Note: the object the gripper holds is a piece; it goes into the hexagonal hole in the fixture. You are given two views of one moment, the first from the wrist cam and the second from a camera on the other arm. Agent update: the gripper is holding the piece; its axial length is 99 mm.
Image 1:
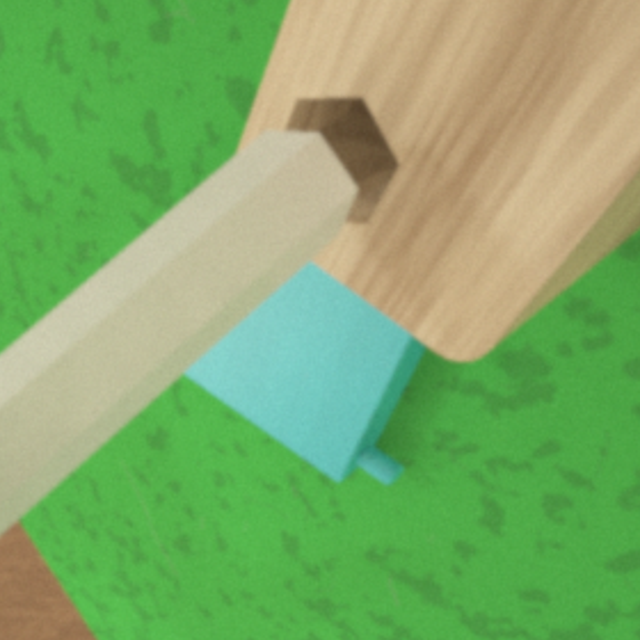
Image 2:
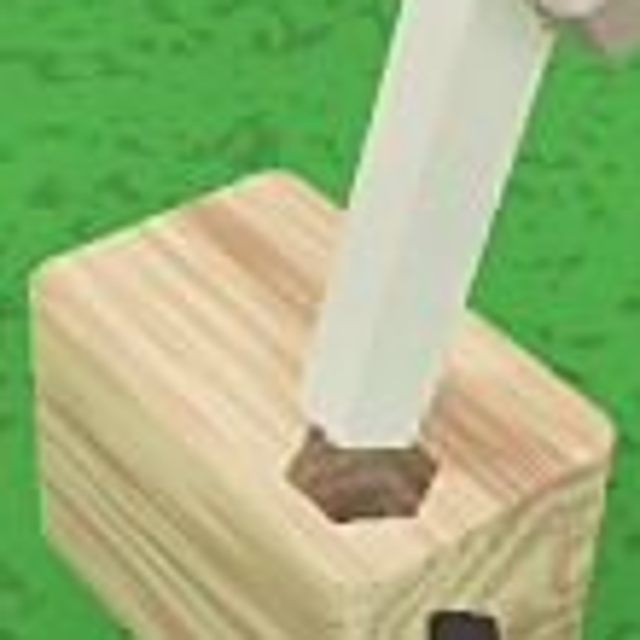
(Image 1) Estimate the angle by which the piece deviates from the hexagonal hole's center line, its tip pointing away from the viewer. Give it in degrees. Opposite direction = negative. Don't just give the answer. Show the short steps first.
If it were straight, the piece would be seen about 43° from end-on
It's seen about 52° from end-on
Its tail end leans 52 - 43 = 9° away from the viewer, so its tip points toward the viewer
So: -9
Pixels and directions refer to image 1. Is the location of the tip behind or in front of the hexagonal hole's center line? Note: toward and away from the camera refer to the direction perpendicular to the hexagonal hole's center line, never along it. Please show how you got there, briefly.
Image 1: tip at (302, 183), hexagonal hole at (332, 162)
Image 2: tip at (364, 400), hexagonal hole at (362, 470)
Let g be the gap along the axis, d the offset away from image 1's camera, and s the offset downward in image 1
s ≈ 0.2 mm
In image 1 it looks 4.0 mm out along the axis: 0.66 g + 0.75 d = 4.0
In image 2 it looks 8.1 mm out along the axis: 0.72 g - 0.67 d + 0.16 s = 8.1
Solving: g = 8.9 mm, d = -2.5 mm
So: In front
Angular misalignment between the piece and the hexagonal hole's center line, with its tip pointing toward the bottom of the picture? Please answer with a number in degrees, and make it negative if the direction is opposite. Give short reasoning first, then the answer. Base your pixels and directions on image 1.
Tip at (302, 183)
30 mm back along its center line: (135, 327)
If it were straight, that would be at (135, 292)
The difference has a component of 29.9 px toward the bottom of the picture
At about 8.31 px/mm, that's 29.9 / 8.31 = 3.6 mm
Its tail end leans asin(3.6 / 30) = 7° that way, so its tip points toward the top of the picture
So: -7
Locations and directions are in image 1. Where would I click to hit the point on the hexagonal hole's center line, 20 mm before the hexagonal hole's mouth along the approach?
(230, 229)
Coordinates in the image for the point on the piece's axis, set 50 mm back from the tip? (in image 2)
(462, 78)
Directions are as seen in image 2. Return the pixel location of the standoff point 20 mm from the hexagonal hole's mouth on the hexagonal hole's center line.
(372, 341)
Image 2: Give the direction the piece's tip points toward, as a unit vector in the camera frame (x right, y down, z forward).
[-0.20, 0.74, 0.64]
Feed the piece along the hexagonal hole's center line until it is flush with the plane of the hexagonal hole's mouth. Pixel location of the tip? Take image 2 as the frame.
(360, 455)
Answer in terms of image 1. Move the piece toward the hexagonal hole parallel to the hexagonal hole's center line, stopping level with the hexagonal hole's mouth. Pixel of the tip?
(346, 154)
